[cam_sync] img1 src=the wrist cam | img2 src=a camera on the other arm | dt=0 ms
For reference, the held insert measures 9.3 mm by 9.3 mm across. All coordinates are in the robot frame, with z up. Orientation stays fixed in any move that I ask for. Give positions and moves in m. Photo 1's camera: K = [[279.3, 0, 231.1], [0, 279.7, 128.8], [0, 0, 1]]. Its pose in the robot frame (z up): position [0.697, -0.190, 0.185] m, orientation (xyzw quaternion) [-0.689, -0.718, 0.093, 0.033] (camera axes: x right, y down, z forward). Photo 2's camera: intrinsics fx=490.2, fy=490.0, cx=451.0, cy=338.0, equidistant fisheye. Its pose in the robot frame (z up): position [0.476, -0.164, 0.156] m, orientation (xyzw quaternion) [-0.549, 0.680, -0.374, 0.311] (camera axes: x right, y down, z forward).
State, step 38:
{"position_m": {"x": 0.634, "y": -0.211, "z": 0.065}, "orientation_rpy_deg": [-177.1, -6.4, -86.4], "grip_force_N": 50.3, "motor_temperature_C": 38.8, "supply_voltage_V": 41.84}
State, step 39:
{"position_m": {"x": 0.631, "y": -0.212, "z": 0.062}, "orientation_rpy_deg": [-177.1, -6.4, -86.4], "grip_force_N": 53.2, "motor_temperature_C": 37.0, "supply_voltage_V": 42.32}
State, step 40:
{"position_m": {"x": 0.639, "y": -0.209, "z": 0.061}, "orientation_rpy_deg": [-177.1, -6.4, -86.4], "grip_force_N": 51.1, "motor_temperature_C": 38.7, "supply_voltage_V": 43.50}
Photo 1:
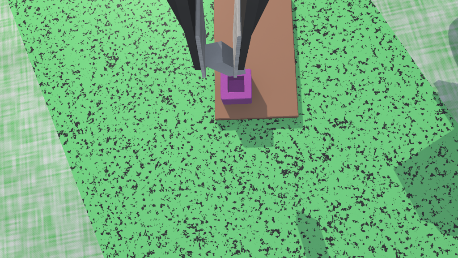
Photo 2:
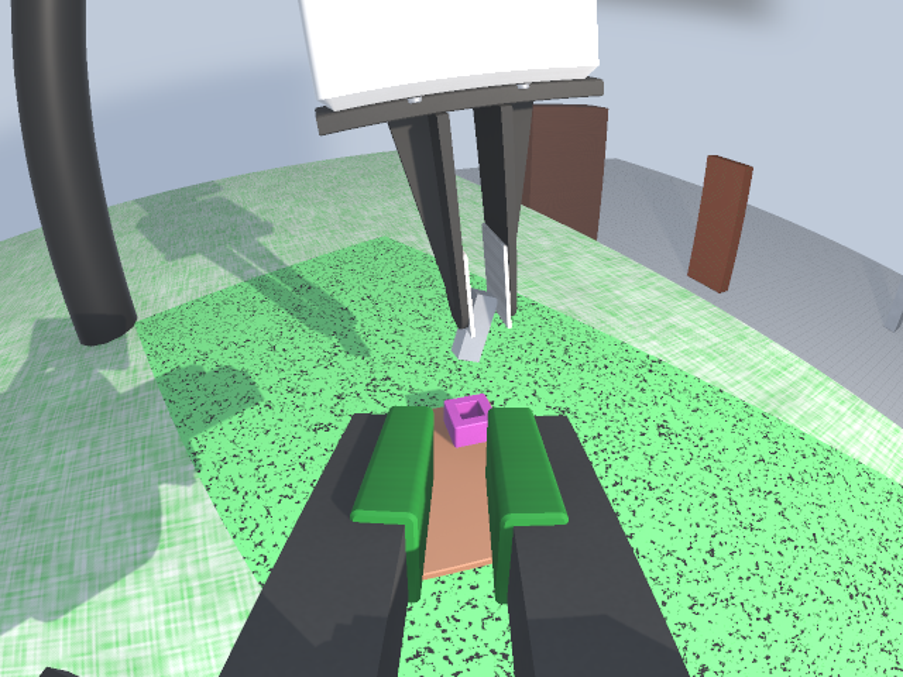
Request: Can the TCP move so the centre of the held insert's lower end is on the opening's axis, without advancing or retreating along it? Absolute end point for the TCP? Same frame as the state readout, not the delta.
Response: {"x": 0.639, "y": -0.211, "z": 0.061}
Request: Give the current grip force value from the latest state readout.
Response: 51.1 N
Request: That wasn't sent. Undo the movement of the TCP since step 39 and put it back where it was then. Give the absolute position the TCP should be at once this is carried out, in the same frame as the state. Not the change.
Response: {"x": 0.631, "y": -0.212, "z": 0.062}
